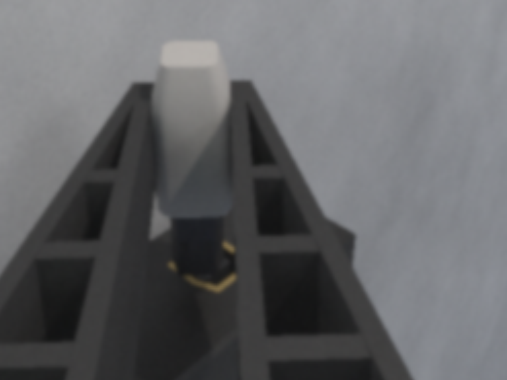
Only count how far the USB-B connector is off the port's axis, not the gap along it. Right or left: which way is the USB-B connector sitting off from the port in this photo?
left
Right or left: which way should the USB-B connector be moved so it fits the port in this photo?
right
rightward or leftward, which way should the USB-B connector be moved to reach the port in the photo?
rightward
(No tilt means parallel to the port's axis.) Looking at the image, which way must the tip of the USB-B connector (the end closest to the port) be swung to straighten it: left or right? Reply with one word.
left
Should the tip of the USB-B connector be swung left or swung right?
It should be swung left.
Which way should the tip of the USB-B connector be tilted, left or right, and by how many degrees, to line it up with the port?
Left, 3 degrees
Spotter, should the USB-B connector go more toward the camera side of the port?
No
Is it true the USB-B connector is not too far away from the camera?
Yes
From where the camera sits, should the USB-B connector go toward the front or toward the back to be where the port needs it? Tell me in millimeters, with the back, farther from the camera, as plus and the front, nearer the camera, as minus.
+3.3 mm
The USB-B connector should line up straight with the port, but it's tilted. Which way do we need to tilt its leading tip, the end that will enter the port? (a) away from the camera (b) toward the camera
b
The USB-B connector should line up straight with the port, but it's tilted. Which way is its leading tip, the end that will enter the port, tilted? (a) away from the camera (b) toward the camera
a
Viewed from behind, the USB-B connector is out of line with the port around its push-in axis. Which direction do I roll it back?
Counterclockwise
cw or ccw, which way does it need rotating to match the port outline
ccw
